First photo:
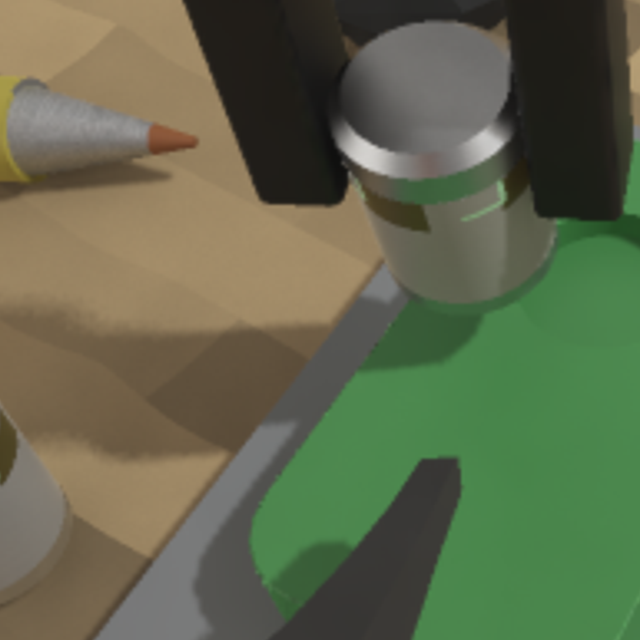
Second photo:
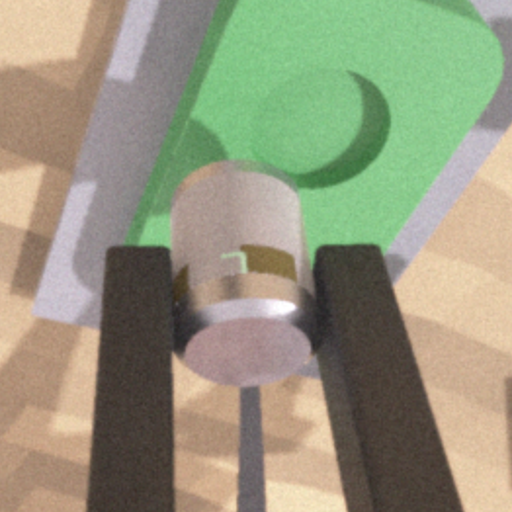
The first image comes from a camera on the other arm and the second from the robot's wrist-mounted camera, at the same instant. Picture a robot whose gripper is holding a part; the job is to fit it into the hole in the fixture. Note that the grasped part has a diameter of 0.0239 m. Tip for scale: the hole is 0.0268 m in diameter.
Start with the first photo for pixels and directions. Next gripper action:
Swing the part's back end 2° to the right and 8° further from the camera, pivoting on its leading end. Shift the part 18 mm to the right and 2 mm further from the camera. Then guide it straight in.
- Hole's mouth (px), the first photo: (606, 277)
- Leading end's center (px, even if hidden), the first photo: (474, 249)
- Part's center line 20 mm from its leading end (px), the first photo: (447, 161)
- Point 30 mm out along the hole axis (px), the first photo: (591, 126)
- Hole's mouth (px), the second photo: (319, 132)
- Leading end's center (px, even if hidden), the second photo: (234, 199)
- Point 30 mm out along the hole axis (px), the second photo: (346, 230)
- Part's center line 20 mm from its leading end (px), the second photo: (241, 283)
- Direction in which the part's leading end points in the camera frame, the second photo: [0.00, -0.78, 0.63]
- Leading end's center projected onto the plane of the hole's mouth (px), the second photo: (230, 162)
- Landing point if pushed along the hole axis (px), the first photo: (486, 305)
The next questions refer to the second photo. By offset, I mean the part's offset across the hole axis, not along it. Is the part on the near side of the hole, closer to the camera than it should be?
No
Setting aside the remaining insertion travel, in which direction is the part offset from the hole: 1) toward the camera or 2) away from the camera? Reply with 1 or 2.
2
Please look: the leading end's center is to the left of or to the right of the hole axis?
Left
